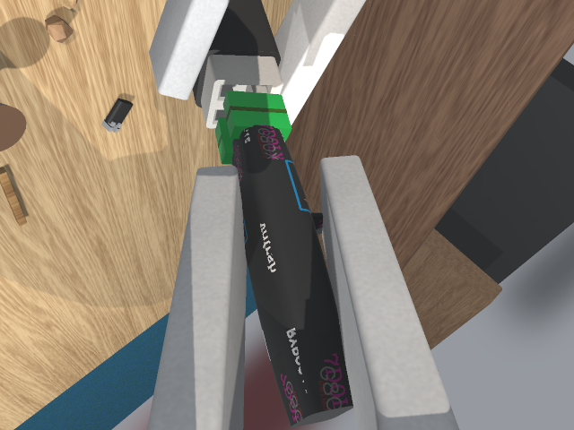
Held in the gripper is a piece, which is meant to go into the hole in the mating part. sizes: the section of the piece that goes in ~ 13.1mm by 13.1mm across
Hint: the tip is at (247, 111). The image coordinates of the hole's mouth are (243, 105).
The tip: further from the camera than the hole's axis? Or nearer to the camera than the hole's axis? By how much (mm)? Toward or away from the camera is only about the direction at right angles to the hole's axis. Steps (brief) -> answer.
Tip at (247, 111), hole at (243, 105)
Gap along the axis ≈ 11.2 mm
Pushed straight in, it lands at (237, 77)
Its miss has a component of 28.6 px nearer to the camera
Scale that way ≈ 2.71 px/mm
Offset = 28.6 / 2.71 = 10.6 mm
So: nearer, 10.6 mm
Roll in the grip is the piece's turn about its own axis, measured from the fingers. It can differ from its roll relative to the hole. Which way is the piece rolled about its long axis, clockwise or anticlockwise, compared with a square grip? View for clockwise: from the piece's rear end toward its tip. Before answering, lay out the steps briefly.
Across its tip, its midline runs from (221, 109) to (271, 113)
Square in the fingers, that would run from (221, 116) to (272, 106)
So it's rolled about 21° clockwise
So: clockwise
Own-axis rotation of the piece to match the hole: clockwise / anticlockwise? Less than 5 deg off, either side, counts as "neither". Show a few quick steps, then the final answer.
Across its tip, its midline runs from (221, 109) to (271, 113)
Matched to the hole, that would run from (221, 111) to (272, 111)
So it's rolled about 3° clockwise
So: neither
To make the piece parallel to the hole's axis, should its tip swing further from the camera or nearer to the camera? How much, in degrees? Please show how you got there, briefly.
Tip at (247, 111)
50 mm back along its center line: (296, 309)
If it were straight, that would be at (302, 310)
The difference has a component of 2.1 px nearer to the camera
At about 1.53 px/mm, that's 2.1 / 1.53 = 1.4 mm
Its rear end leans asin(1.4 / 50) = 2° that way, so its tip points further from the camera
So: nearer, 2 deg
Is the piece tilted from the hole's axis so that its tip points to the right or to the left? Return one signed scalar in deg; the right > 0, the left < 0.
1
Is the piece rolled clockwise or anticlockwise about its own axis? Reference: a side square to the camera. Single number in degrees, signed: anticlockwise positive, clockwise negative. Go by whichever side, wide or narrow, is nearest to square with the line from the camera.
-24
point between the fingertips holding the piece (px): (281, 202)
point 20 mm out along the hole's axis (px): (260, 165)
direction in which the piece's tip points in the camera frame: [-0.23, -0.85, 0.48]
